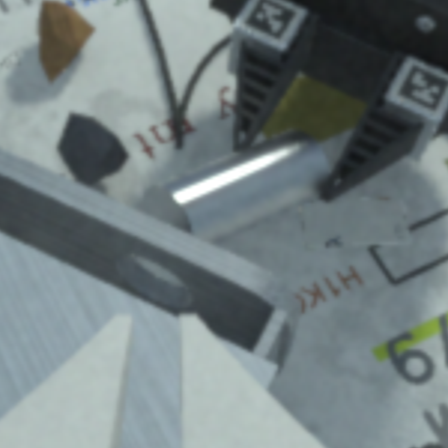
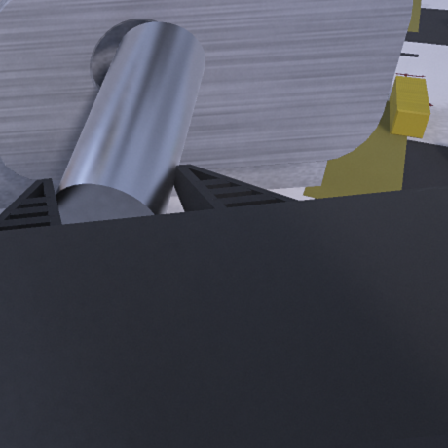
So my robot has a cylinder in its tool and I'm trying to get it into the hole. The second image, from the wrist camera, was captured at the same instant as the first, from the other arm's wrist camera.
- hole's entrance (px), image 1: x=165, y=260
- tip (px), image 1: x=166, y=223
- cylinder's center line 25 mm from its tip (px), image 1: x=234, y=194
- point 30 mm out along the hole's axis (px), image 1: x=215, y=176
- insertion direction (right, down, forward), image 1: [-0.47, 0.77, -0.43]
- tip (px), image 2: x=160, y=59
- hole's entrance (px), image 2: x=135, y=64
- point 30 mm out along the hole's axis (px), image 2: x=167, y=109
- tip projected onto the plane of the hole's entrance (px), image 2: x=151, y=49
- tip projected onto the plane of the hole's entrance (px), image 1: x=151, y=247

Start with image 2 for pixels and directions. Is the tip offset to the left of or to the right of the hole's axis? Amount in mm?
right, 3.9 mm

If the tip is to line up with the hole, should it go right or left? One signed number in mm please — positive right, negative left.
-3.9

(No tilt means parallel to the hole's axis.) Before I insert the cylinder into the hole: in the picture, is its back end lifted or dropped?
Dropped

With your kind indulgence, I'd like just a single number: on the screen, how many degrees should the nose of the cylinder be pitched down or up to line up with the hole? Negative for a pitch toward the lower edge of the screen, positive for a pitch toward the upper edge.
-20°

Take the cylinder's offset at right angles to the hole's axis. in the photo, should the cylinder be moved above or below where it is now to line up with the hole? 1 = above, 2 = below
2

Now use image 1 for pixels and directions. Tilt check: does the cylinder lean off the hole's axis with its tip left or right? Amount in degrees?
left, 29°
